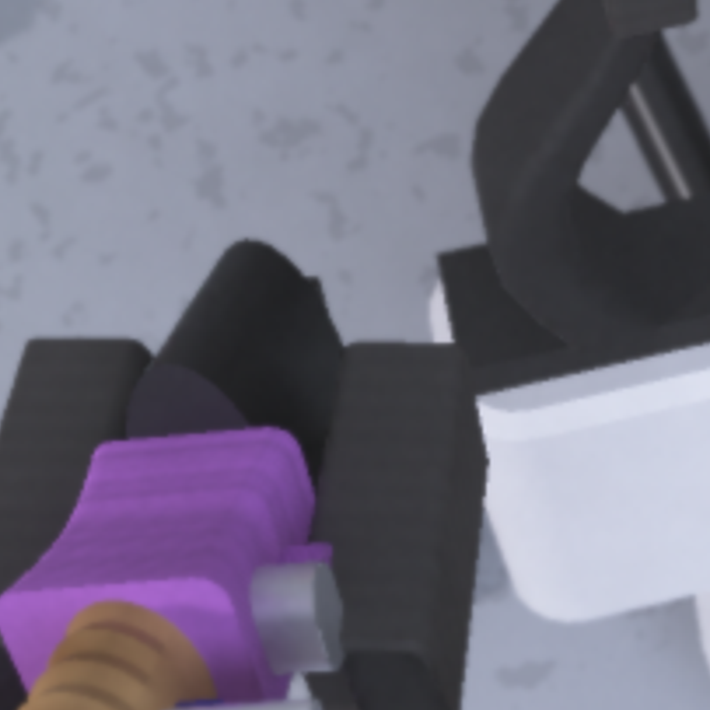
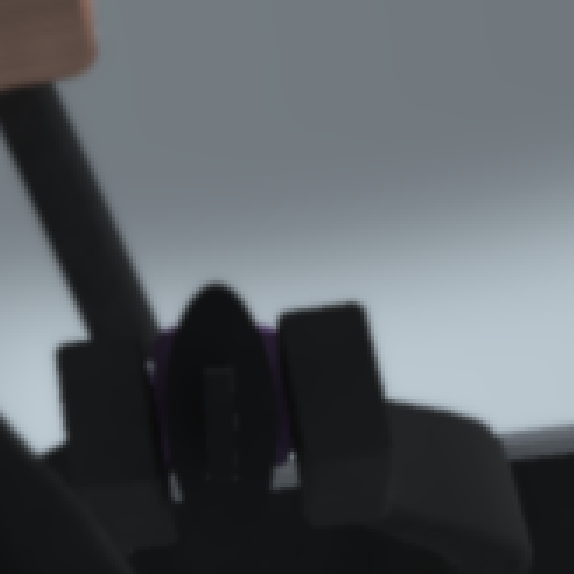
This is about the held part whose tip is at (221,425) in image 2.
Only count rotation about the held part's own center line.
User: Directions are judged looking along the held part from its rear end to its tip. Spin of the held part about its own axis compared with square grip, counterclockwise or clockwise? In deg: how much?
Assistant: Counterclockwise, 7°
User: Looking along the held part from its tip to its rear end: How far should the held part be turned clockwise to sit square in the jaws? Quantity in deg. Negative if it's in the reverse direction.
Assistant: -7
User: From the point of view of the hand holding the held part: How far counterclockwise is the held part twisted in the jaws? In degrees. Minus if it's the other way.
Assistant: 7
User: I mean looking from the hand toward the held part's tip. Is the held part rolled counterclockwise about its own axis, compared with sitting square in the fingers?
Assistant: Yes
